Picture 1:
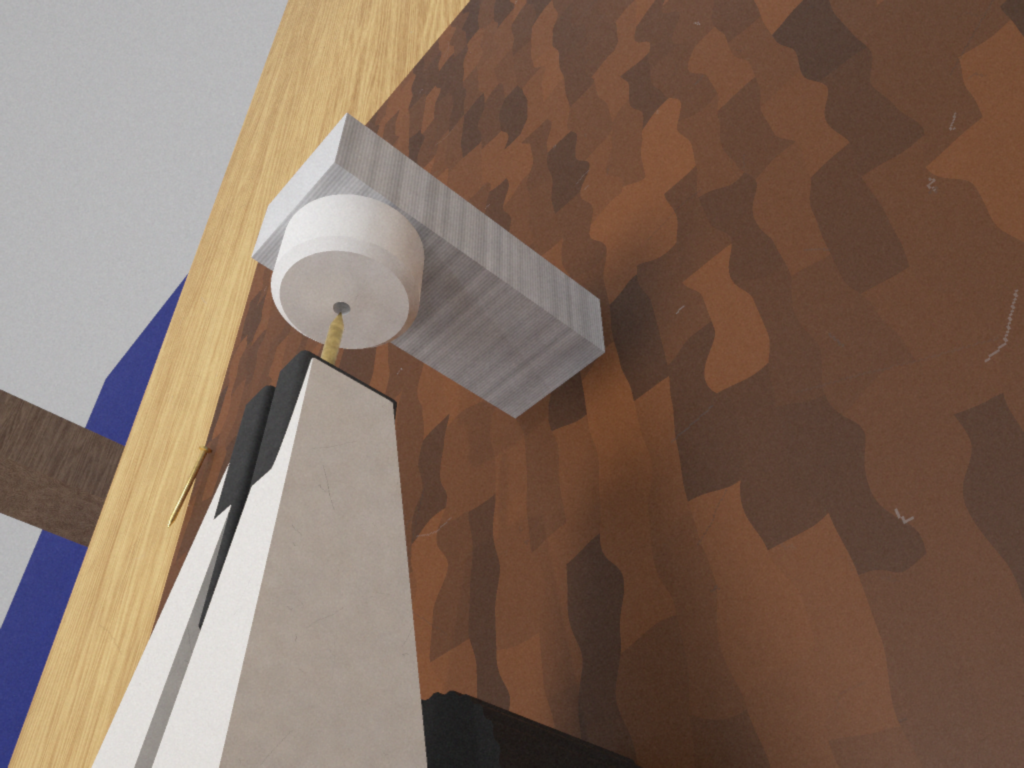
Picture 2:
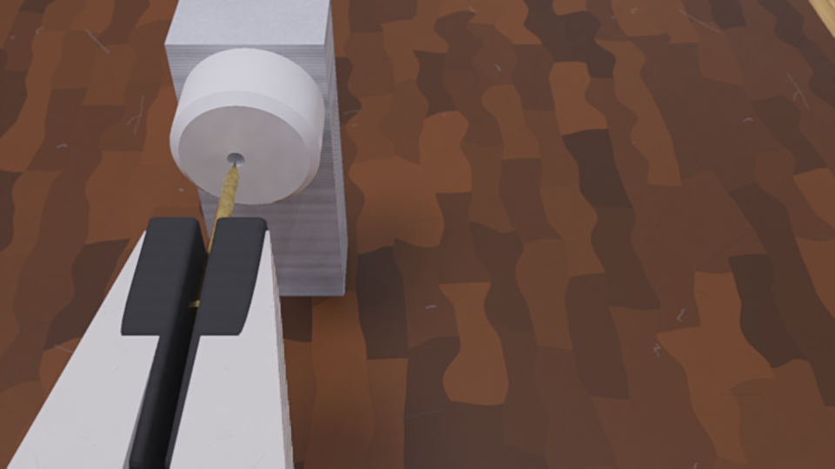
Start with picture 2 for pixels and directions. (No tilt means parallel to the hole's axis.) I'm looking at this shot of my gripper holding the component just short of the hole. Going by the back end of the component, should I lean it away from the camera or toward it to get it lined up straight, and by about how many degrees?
Away from the camera, 2°
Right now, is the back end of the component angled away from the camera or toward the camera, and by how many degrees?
Toward the camera, 2 degrees
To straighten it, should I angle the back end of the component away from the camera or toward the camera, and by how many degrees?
Away from the camera, 2 degrees
